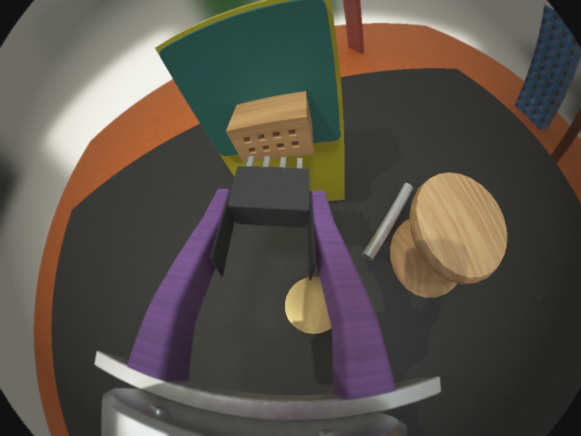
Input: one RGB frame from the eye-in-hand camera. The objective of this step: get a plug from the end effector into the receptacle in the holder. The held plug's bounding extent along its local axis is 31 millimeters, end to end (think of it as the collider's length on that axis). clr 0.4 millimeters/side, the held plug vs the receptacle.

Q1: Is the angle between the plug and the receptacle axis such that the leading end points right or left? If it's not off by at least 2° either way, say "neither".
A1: neither
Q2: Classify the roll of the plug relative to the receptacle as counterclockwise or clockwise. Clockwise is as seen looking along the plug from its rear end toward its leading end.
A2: clockwise
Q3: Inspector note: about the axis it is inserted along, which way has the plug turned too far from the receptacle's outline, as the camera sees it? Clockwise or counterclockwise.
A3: clockwise
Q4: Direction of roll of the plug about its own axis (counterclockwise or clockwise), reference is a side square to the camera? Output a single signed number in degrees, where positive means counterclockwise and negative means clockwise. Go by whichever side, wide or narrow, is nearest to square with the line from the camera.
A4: 7
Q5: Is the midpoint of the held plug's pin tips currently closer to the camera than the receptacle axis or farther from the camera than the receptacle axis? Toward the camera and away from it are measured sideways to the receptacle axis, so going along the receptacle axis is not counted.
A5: farther
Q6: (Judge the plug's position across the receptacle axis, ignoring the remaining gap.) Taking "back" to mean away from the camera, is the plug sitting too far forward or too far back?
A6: too far back
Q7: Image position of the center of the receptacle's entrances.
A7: [271, 142]
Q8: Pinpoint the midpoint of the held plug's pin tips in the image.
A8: [275, 163]
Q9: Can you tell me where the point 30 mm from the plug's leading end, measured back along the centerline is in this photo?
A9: [269, 216]
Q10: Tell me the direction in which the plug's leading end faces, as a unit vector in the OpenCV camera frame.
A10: [0.06, -0.89, 0.45]
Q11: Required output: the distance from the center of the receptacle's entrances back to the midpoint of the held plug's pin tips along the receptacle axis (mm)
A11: 10 mm
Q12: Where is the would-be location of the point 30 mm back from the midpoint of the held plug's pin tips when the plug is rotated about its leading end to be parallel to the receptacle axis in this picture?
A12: [270, 215]
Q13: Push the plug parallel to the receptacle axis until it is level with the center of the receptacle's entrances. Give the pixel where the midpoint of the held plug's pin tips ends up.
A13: [277, 149]
